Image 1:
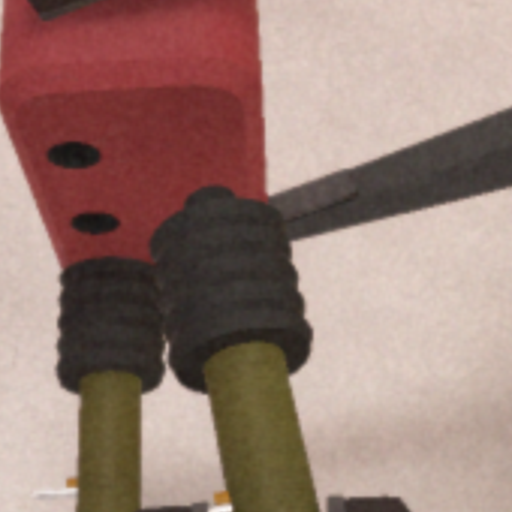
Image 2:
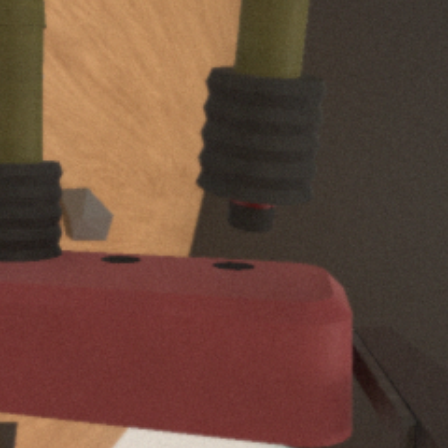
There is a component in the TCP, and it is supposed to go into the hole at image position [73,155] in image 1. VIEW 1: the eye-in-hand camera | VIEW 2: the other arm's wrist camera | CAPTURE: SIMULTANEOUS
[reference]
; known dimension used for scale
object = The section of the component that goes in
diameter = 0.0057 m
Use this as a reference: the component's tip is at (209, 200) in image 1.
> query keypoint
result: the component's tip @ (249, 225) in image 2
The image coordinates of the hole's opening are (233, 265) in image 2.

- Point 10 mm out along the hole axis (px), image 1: (70, 236)
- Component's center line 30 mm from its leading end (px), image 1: (266, 471)
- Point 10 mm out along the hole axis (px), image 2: (233, 196)
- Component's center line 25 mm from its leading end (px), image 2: (271, 24)
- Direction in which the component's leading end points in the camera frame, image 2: [-0.07, 0.99, 0.15]
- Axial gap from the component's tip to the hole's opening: 8.1 mm
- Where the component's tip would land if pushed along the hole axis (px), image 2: (249, 290)
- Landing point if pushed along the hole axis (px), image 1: (207, 134)
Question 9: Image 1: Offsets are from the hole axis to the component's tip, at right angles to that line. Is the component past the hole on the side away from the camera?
No
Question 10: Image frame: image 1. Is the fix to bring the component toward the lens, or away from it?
Away from the lens, 4.6 mm.
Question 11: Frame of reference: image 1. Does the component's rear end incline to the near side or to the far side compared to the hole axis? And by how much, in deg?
Near side, 7.1 degrees
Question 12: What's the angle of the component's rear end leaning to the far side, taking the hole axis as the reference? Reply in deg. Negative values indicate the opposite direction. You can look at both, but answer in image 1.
-7.1
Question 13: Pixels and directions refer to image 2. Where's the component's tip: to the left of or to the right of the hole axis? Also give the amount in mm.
Right, 2.1 mm
